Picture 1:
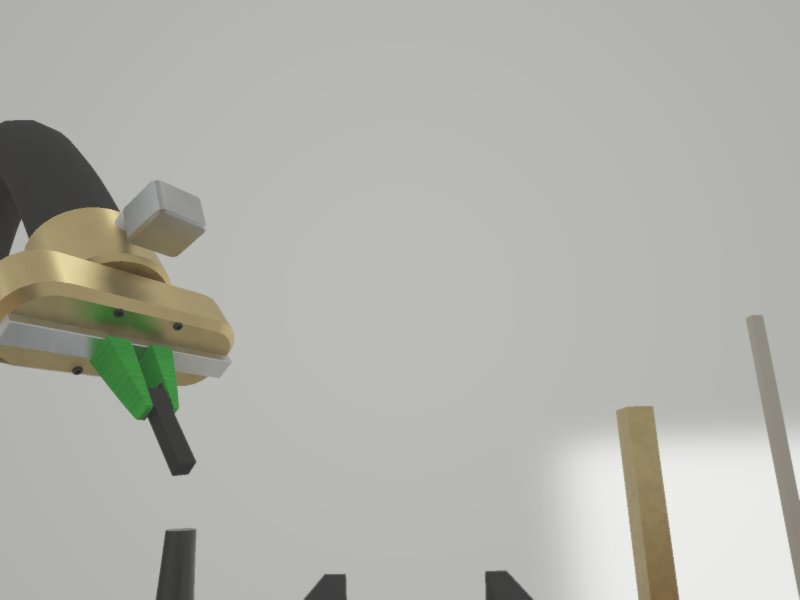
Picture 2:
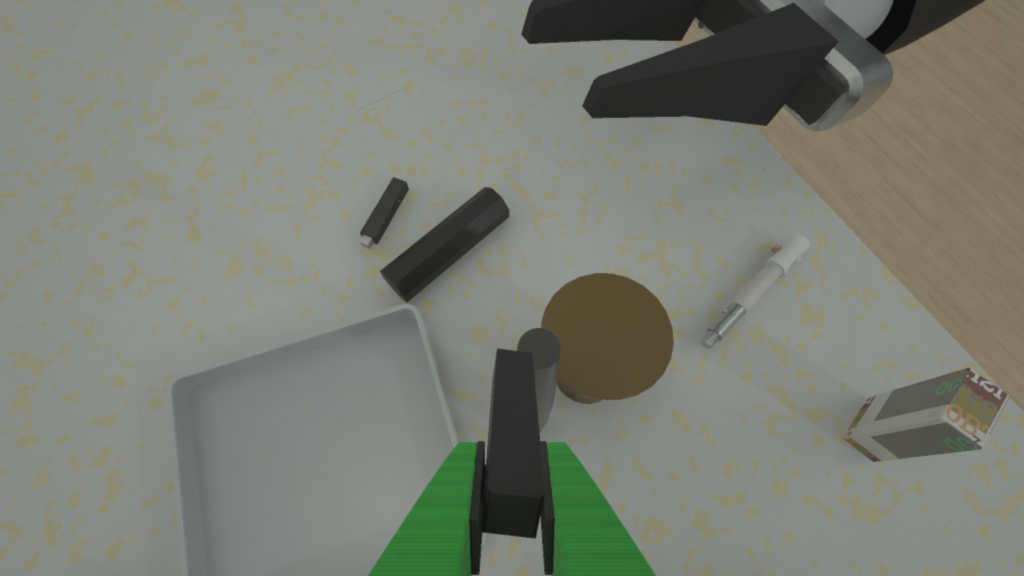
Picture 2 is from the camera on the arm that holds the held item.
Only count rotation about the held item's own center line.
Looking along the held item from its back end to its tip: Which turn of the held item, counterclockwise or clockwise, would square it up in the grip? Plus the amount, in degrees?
8 degrees counterclockwise
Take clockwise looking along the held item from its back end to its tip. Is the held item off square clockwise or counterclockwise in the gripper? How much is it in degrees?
8 degrees clockwise
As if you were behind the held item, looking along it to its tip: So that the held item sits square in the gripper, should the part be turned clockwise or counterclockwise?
Counterclockwise
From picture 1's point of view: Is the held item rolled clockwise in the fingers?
No
